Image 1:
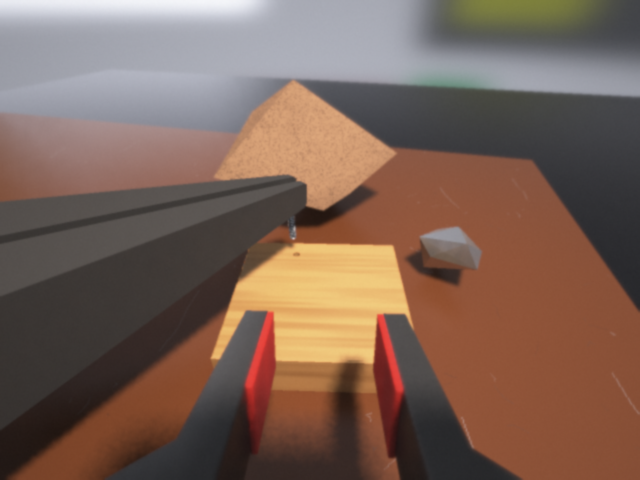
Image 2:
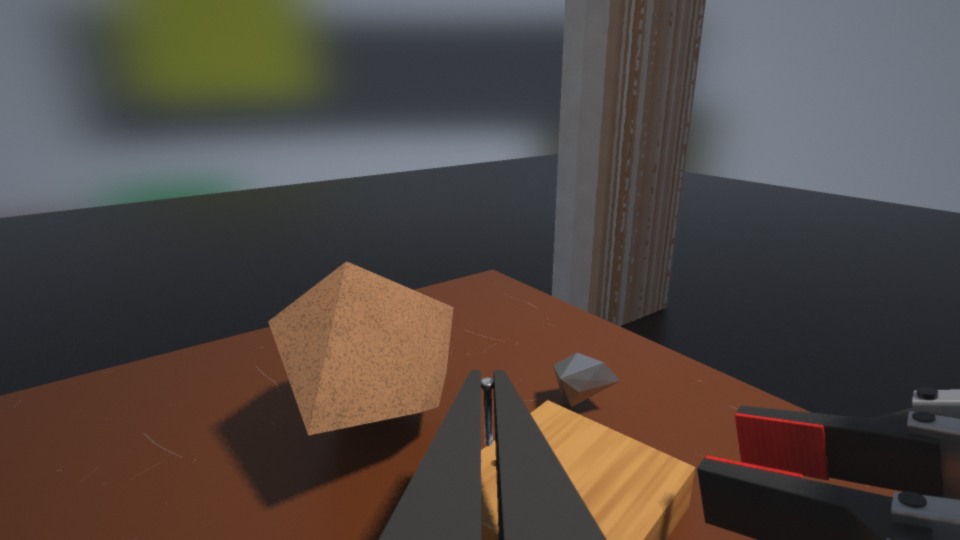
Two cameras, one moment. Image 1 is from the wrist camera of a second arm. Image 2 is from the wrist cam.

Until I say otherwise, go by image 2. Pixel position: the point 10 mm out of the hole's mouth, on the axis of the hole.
(495, 440)
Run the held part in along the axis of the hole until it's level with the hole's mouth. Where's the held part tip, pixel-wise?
(488, 462)
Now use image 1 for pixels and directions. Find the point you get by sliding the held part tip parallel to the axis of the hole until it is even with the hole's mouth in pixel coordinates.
(293, 251)
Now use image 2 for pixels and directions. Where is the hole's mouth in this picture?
(495, 463)
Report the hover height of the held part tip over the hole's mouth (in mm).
8.4 mm
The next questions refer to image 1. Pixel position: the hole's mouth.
(296, 254)
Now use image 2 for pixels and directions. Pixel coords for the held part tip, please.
(488, 443)
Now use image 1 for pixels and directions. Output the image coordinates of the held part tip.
(293, 237)
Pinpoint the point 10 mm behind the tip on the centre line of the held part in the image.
(291, 219)
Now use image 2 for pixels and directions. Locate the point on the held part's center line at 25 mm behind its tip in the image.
(487, 385)
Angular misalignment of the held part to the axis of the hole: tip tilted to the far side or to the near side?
Far side
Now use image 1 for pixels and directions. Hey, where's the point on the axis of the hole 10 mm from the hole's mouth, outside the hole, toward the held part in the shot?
(295, 237)
